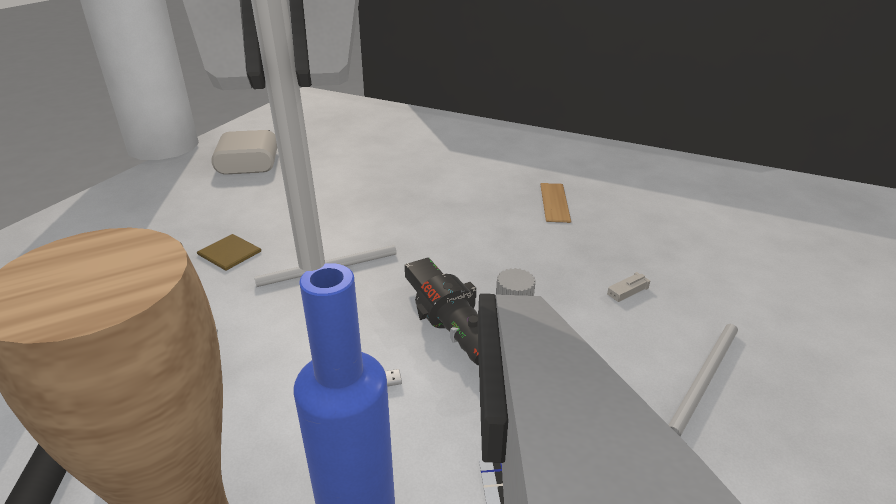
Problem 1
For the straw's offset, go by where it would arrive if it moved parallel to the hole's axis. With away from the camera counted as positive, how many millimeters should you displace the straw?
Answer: 5 mm
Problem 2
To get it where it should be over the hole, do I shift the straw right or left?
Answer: right
